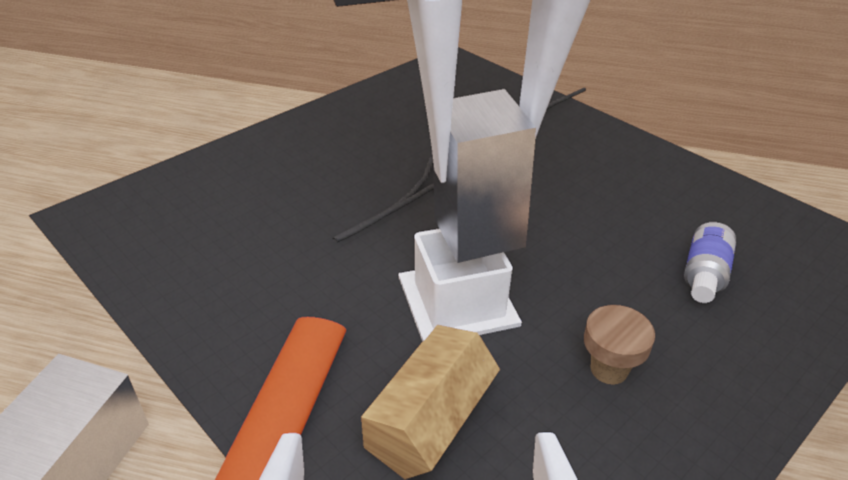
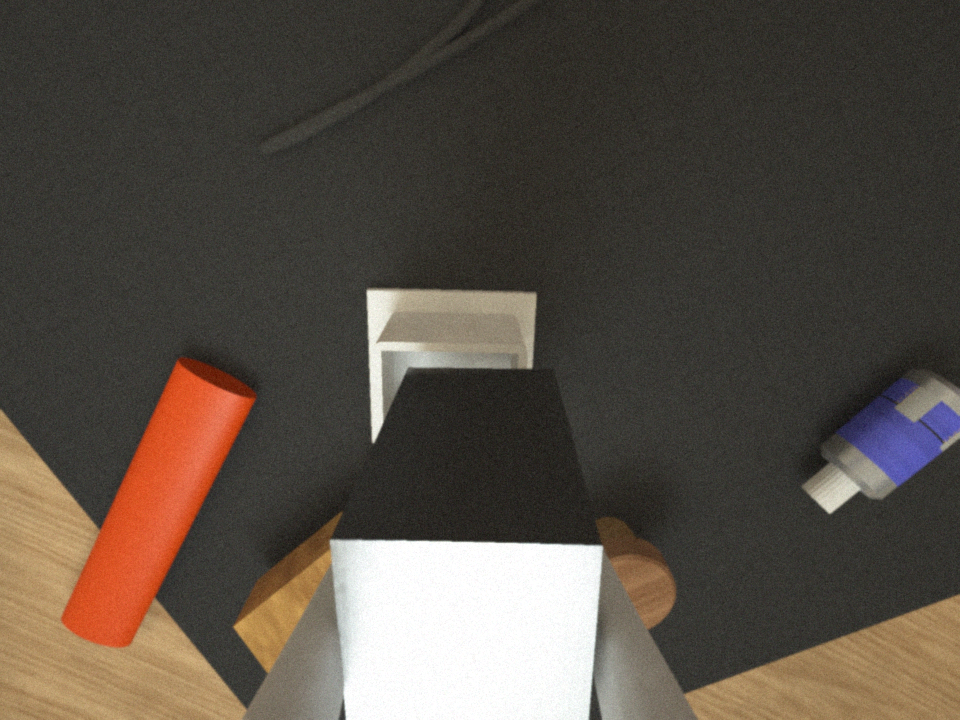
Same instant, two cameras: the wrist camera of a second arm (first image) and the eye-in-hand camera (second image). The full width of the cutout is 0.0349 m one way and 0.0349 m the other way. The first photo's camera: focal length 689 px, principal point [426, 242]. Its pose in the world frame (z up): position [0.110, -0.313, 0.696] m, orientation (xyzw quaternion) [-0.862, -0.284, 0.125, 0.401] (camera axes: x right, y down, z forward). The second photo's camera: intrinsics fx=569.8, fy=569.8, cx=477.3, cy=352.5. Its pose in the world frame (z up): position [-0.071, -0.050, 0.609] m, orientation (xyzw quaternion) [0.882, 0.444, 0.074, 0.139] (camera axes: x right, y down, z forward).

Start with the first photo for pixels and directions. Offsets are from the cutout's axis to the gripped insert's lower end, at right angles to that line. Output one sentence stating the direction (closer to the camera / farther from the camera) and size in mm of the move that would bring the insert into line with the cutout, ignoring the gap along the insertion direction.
Move it 2.7 mm closer to the camera.
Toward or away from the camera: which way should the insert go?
Toward the camera
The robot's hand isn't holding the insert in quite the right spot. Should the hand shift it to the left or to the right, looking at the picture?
It should shift it to the left.
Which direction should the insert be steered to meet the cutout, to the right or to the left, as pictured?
It should be steered to the left.
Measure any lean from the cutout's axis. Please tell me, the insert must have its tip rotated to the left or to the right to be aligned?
To the left.
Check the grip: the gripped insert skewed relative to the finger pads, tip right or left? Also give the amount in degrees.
2.3° right
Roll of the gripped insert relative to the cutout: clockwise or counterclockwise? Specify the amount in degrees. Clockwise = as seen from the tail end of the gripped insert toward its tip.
1.4° counterclockwise
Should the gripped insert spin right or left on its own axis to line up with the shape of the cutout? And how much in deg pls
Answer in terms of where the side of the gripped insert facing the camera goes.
1.4° left
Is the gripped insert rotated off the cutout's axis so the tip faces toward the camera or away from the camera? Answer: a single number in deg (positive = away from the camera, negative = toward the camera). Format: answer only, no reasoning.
0.9
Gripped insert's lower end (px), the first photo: [479, 232]
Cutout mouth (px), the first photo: [462, 251]
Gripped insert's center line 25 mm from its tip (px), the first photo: [480, 191]
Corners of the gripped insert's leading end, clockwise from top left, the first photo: [434, 219], [498, 205], [525, 247], [457, 263]
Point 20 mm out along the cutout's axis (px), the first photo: [464, 219]
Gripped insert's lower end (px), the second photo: [480, 434]
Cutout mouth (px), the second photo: [449, 415]
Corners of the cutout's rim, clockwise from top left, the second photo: [381, 350], [518, 353], [512, 474], [384, 472]
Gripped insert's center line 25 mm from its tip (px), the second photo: [476, 488]
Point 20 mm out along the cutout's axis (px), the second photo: [445, 451]
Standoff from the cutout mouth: 10.5 mm
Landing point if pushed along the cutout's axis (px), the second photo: [479, 416]
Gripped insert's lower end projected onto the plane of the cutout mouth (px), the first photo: [477, 249]
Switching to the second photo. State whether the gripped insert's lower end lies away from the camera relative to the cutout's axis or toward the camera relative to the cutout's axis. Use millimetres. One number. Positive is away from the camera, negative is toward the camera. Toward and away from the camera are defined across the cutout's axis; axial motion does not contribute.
0.1
